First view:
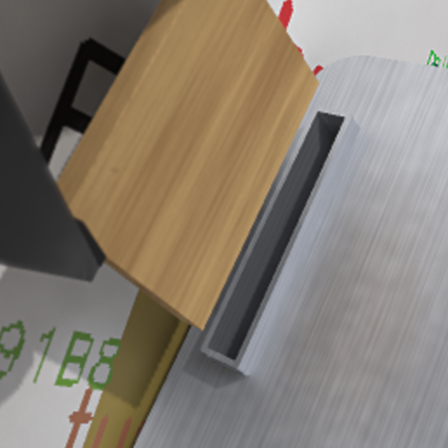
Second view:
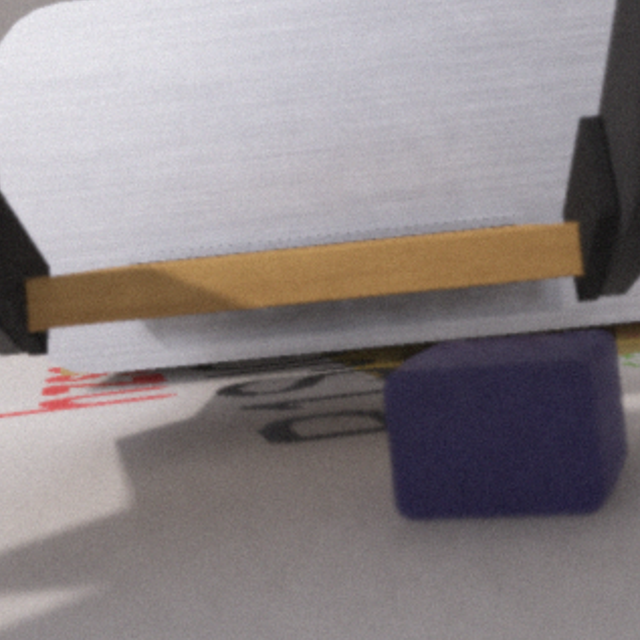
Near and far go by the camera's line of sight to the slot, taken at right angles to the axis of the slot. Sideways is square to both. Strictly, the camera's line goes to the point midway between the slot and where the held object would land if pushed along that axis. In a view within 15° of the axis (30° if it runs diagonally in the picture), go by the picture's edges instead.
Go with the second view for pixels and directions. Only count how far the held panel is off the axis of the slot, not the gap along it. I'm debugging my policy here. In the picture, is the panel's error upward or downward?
Upward
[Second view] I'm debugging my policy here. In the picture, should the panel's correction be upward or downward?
Downward
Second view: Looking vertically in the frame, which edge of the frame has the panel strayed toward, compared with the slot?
The top edge
